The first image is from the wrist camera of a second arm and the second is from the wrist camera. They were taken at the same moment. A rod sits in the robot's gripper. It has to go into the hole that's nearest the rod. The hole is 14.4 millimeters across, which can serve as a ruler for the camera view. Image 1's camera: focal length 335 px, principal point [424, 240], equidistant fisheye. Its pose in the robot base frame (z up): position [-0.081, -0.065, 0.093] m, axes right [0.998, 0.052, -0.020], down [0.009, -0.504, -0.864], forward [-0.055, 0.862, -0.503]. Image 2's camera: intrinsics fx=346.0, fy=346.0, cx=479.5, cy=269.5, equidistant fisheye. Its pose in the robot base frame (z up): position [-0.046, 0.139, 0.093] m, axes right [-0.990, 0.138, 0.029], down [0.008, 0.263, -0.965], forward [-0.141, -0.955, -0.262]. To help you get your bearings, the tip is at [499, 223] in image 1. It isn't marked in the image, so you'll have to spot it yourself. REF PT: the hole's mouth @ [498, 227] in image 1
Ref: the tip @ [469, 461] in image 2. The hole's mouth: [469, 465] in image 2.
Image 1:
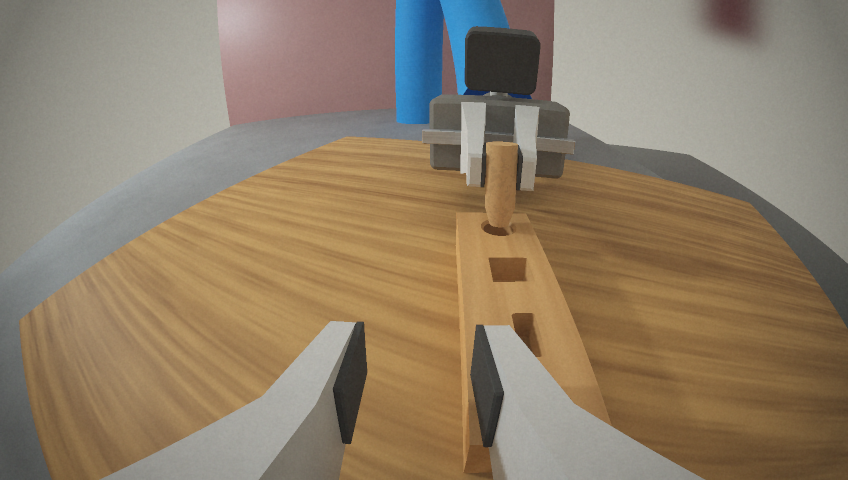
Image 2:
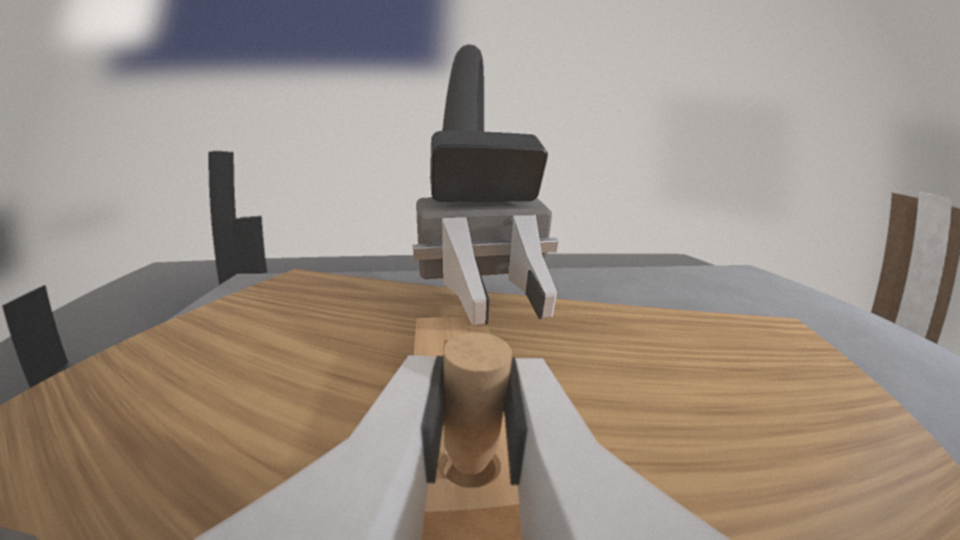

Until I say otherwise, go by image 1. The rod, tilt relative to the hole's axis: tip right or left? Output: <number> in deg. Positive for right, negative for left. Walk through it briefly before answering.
Tip at [499, 223]
30 mm back along its center line: [501, 160]
If it were straight, that would be at [504, 162]
The difference has a component of 2.7 px left
At about 2.28 px/mm, that's 2.7 / 2.28 = 1.2 mm
Its top leans asin(1.2 / 30) = 2° that way, so its tip points right
Answer: 2
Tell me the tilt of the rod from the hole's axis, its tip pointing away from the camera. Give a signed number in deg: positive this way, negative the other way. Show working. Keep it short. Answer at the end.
Tip at [499, 223]
30 mm back along its center line: [501, 160]
If it were straight, that would be at [504, 162]
The difference has a component of 2.0 px farther from the camera
At about 0.64 px/mm, that's 2.0 / 0.64 = 3.1 mm
Its top leans asin(3.1 / 30) = 6° that way, so its tip points closer to the camera
Answer: -6
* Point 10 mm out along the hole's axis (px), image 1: [500, 207]
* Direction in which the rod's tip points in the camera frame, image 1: [0.03, 0.91, 0.40]
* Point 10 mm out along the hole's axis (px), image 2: [470, 439]
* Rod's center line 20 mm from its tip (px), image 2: [473, 410]
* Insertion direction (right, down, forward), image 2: [-0.03, 0.96, 0.26]
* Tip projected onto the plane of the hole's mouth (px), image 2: [469, 465]
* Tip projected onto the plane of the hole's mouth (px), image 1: [498, 226]
